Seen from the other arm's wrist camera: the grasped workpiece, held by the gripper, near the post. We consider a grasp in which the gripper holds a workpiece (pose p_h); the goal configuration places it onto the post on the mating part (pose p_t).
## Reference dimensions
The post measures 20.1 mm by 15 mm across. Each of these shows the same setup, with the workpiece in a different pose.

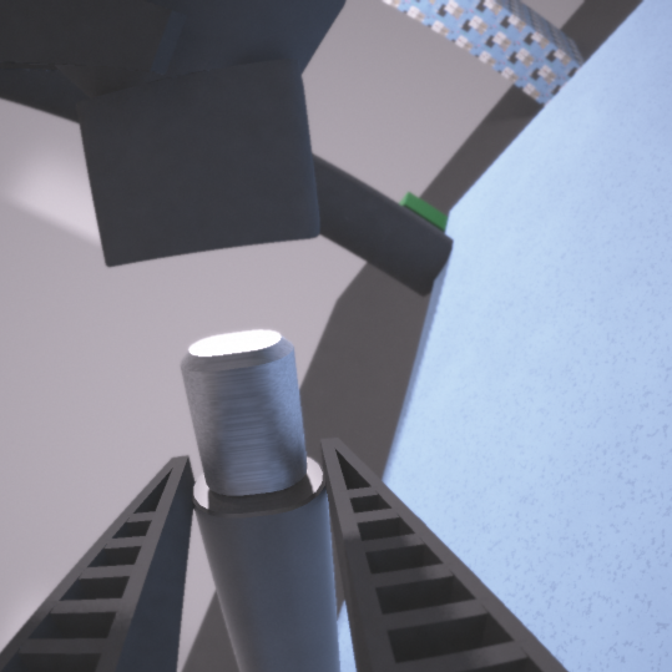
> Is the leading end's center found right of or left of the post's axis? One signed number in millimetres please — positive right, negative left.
0.6
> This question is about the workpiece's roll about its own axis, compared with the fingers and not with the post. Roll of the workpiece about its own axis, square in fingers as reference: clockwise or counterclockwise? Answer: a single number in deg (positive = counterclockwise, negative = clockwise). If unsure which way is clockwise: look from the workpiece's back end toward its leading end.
14
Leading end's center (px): [222, 239]
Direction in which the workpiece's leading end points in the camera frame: [0.12, 0.86, 0.49]

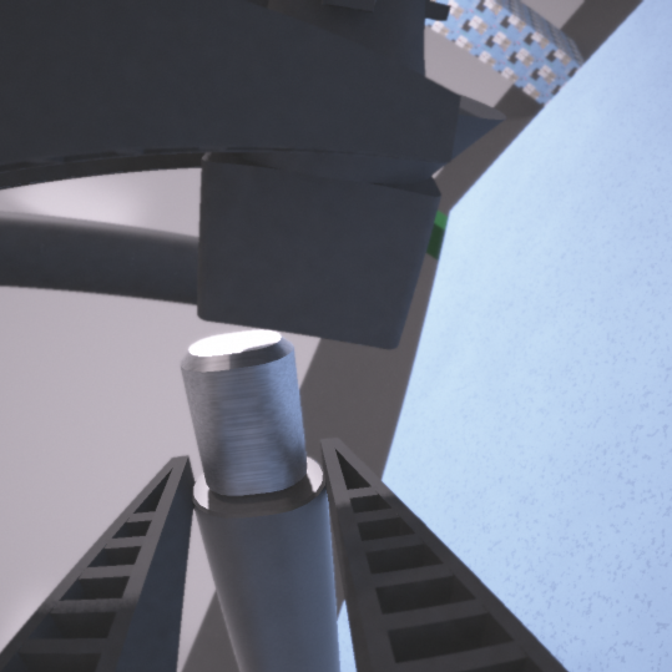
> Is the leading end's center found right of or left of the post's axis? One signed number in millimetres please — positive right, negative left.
12.6
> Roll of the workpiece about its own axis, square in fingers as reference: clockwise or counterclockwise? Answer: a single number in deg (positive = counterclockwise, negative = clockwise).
-15
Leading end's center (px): [303, 293]
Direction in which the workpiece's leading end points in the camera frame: [-0.10, 0.68, 0.73]

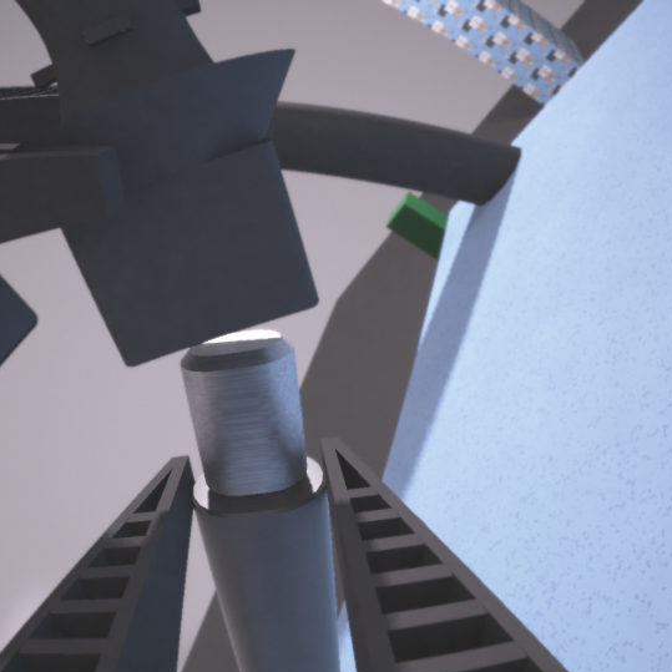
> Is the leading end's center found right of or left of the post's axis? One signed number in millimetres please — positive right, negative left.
-1.5
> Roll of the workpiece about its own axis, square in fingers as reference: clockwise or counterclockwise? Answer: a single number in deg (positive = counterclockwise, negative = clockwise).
29
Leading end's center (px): [219, 306]
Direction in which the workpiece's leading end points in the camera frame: [0.28, 0.75, 0.60]

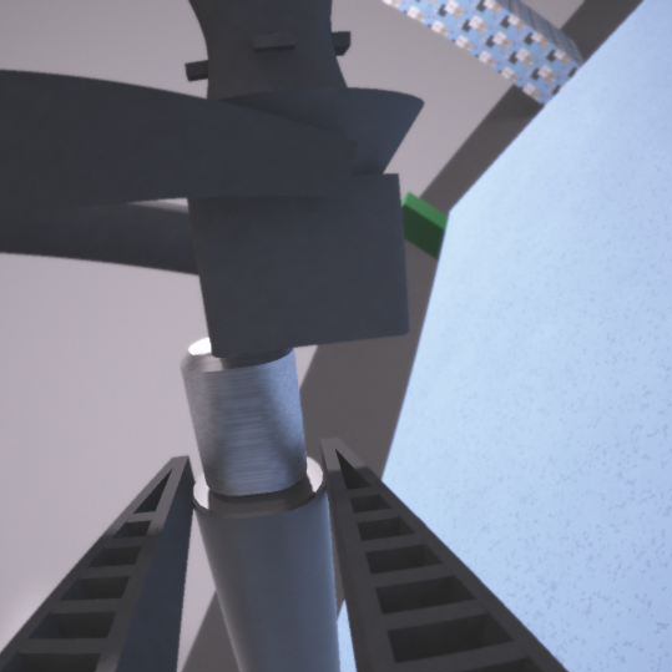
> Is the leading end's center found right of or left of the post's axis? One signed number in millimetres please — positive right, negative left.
12.2
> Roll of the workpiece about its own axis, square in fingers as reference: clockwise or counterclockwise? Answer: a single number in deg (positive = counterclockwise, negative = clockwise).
0
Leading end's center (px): [304, 326]
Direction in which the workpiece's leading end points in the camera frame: [0.12, 0.89, 0.45]
